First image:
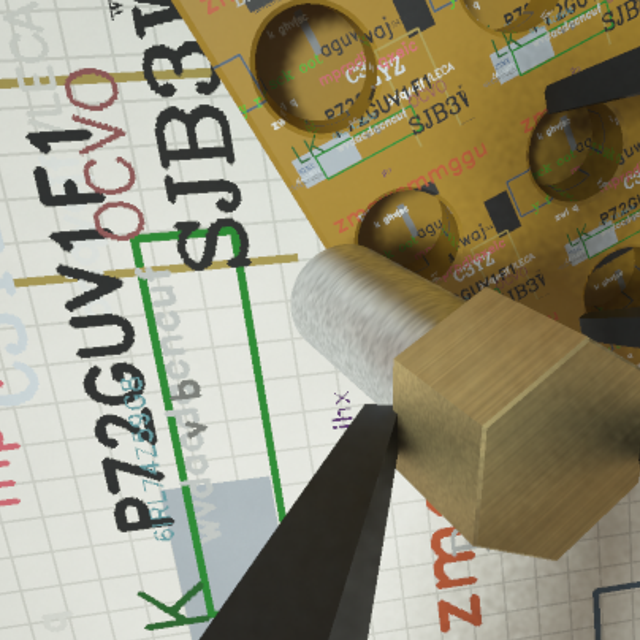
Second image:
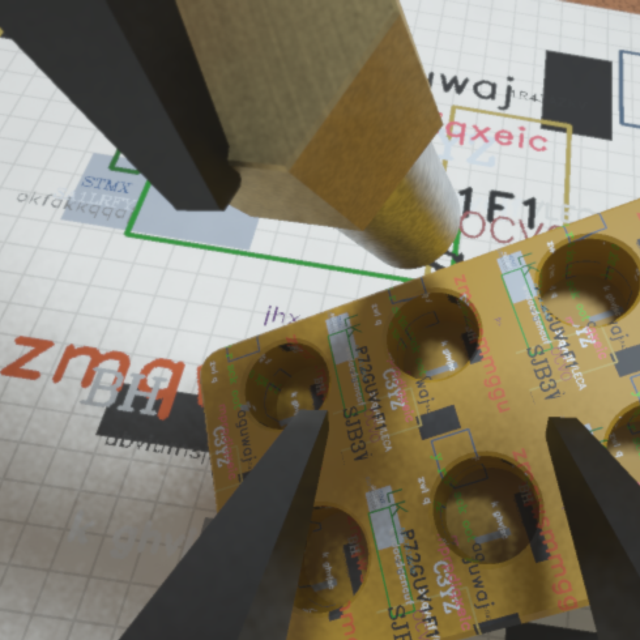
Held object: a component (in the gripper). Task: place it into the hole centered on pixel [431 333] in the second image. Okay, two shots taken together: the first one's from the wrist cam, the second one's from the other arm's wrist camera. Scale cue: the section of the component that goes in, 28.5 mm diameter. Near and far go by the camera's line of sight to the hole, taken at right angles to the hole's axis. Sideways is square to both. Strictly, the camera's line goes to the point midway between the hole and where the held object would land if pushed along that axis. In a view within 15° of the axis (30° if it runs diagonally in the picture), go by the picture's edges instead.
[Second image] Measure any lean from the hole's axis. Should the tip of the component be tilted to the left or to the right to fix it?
The tip should be tilted to the left.
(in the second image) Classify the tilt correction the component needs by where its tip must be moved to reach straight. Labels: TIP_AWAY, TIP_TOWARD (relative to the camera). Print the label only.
TIP_TOWARD
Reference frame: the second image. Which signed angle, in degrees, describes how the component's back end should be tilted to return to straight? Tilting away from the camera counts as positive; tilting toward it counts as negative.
+17°
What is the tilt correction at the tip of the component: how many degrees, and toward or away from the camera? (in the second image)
17° toward the camera
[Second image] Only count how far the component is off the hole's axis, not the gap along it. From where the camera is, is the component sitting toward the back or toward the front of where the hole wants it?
back
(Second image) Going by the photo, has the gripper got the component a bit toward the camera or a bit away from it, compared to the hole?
A bit away from the camera, 21.2 mm.
